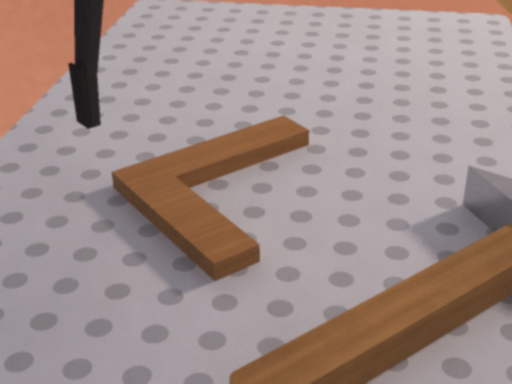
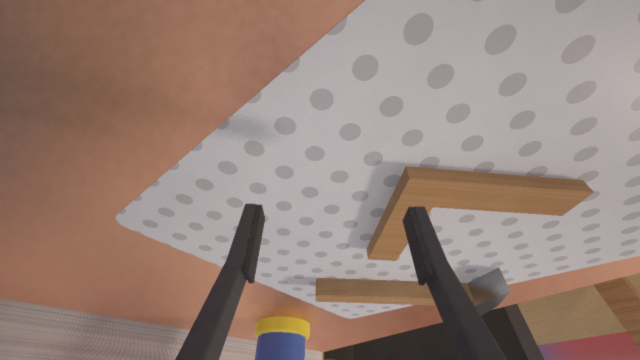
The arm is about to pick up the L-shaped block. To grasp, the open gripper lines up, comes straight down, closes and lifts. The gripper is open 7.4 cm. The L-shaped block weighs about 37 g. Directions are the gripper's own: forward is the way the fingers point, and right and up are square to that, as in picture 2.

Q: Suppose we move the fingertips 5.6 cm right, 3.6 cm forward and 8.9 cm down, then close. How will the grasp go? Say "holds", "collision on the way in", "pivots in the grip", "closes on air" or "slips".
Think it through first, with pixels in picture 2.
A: Open fingertips: (349, 239) and (433, 240)
Their height above the table: 0.6 cm
Way in: clear.
The fingers overlap it by 0.5 cm from their tips.
Width at the pads: 2.7 cm
Once gripped, the pads press on it head-on.
Weight: about 37 g
Center of mass: (447, 209), 5.6 cm horizontally from the middle of where it's gripped
The pads can hold that.
Answer: holds

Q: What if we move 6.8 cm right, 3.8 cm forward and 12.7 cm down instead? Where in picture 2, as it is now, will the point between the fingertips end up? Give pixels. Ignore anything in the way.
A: (394, 258)

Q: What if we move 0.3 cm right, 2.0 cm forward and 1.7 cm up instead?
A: (340, 163)
